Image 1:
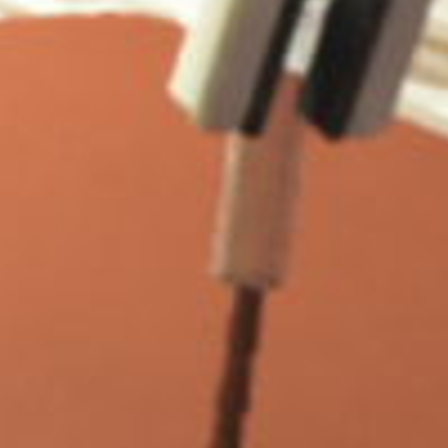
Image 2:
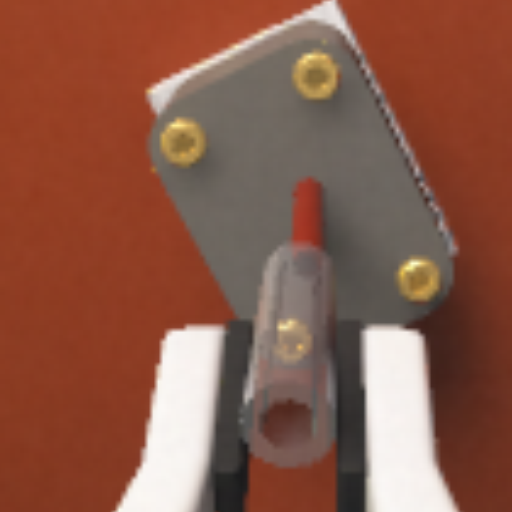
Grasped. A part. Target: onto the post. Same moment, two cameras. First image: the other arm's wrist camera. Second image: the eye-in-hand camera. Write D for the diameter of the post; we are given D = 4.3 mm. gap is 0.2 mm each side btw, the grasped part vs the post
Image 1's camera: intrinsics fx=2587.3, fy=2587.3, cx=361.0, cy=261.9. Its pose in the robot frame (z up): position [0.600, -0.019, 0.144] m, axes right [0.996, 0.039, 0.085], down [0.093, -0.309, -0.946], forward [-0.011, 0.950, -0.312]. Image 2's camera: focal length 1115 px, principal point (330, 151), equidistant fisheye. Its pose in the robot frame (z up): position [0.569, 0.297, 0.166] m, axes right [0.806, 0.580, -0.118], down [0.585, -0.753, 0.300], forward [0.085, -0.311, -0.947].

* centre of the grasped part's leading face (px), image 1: (248, 281)
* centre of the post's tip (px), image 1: (249, 286)
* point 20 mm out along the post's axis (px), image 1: (277, 106)
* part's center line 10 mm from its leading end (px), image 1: (261, 191)
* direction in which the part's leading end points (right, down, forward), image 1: [-0.14, 0.97, 0.19]
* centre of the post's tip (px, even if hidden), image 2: (308, 263)
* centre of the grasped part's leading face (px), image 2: (299, 275)
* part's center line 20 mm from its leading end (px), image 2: (294, 348)
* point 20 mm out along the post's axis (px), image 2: (307, 334)
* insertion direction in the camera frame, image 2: [-0.01, -0.24, 0.97]
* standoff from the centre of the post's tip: 0.9 mm
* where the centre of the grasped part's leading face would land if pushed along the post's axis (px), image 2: (300, 272)
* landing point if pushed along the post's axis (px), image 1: (247, 288)
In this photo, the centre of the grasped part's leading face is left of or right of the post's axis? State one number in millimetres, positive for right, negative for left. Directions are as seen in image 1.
-0.2
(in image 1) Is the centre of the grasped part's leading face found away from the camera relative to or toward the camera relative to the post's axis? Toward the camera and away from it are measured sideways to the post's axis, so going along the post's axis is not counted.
toward
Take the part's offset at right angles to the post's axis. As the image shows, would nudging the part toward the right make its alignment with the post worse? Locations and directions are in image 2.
No
